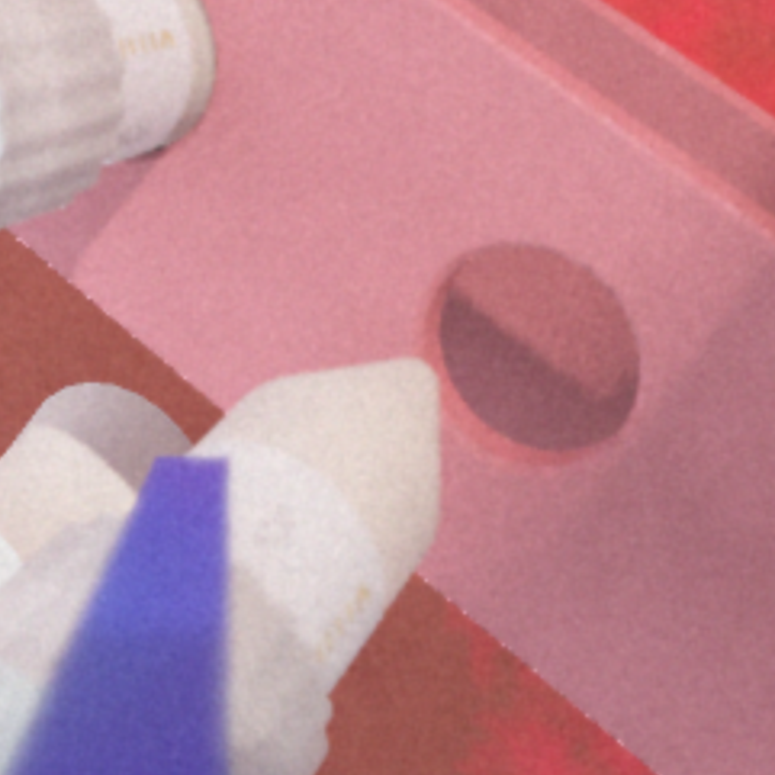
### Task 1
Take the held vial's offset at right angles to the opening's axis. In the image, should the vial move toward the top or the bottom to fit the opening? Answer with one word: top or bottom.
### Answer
top
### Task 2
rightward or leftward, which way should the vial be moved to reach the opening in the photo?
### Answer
rightward
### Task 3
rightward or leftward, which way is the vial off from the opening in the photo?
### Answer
leftward
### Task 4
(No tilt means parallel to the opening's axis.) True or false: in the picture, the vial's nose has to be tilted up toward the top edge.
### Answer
False
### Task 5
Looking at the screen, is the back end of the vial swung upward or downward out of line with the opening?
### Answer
downward
